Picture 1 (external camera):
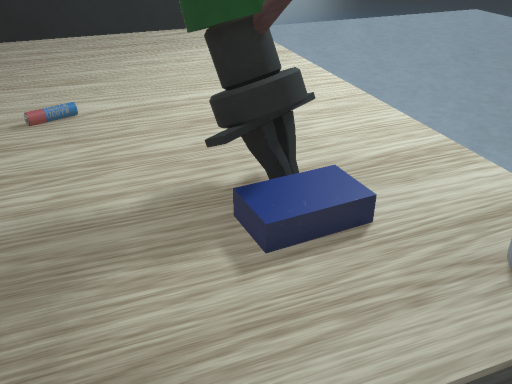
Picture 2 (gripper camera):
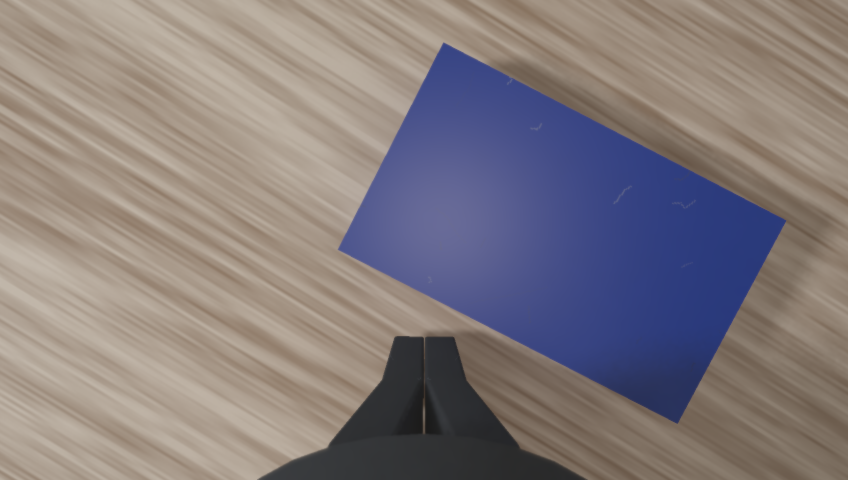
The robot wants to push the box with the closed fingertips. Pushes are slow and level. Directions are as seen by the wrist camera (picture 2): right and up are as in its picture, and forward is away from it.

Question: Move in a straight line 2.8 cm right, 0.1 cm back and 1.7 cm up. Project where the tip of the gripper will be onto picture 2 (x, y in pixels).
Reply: (536, 299)

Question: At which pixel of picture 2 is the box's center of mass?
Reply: (550, 233)

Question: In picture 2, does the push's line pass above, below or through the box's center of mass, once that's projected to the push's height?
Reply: Below it

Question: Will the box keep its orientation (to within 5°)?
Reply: No

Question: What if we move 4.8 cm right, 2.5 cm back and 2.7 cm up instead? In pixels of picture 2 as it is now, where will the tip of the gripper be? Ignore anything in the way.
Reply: (653, 263)

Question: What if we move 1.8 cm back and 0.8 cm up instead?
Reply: (424, 348)
